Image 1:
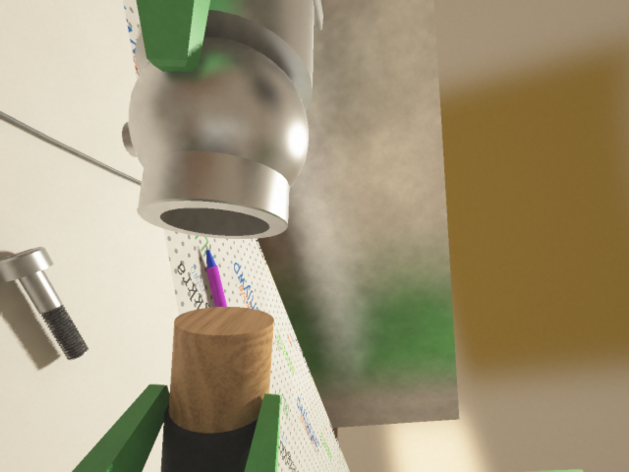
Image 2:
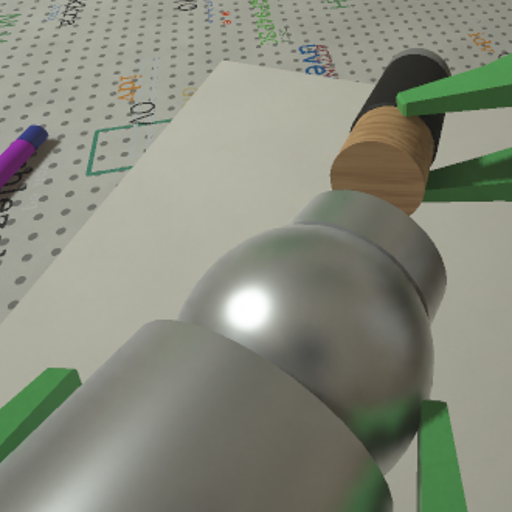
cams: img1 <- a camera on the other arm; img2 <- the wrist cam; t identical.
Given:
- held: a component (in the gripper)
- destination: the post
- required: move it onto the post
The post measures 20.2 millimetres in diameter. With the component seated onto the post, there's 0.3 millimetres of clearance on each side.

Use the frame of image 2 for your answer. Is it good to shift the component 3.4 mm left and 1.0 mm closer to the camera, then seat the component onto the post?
Not yet. Tilt the component's tail end 11.4° right and 7.9° closer to the camera, pivoting on its leading end. Then make that move, and slide it straight on.
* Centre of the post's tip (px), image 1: (226, 318)
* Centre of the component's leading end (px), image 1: (217, 224)
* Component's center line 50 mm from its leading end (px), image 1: (236, 21)
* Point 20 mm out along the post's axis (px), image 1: (232, 224)
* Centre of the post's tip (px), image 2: (376, 184)
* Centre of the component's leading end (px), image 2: (368, 256)
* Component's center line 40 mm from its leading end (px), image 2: (203, 508)
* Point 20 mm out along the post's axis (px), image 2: (351, 246)
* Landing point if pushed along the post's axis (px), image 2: (390, 193)
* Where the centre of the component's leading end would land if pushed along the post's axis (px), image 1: (211, 321)
